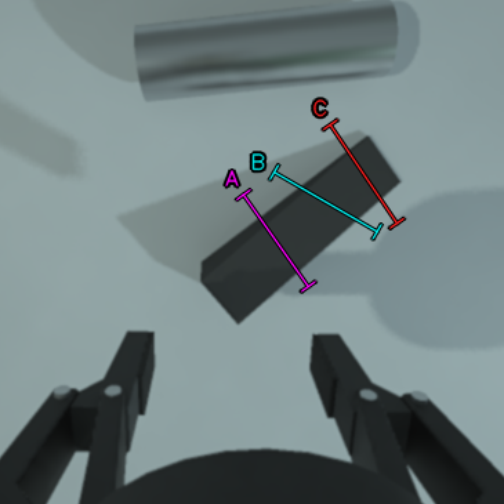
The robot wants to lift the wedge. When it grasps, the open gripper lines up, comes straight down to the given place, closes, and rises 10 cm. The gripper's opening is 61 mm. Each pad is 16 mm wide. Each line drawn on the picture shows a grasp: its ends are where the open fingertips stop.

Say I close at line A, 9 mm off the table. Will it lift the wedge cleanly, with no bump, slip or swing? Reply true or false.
true
